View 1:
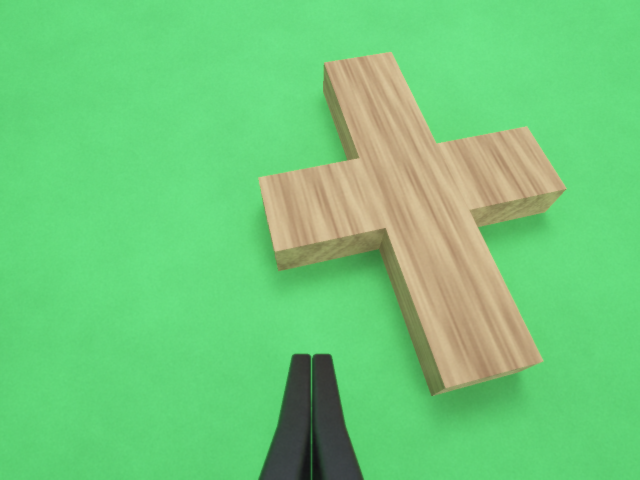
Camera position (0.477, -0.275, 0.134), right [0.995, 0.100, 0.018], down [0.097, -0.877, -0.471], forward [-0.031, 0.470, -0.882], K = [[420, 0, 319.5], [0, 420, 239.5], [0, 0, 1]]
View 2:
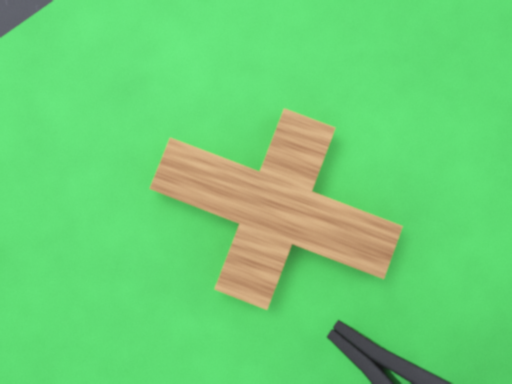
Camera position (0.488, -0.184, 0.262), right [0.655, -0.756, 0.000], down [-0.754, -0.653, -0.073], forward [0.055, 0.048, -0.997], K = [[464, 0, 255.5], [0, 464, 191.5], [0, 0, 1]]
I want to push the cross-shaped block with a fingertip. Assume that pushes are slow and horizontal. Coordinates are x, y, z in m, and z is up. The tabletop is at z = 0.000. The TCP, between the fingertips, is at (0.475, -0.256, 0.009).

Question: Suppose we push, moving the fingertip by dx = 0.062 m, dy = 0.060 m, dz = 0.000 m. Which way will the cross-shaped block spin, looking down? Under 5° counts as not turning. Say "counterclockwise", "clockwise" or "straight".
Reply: counterclockwise
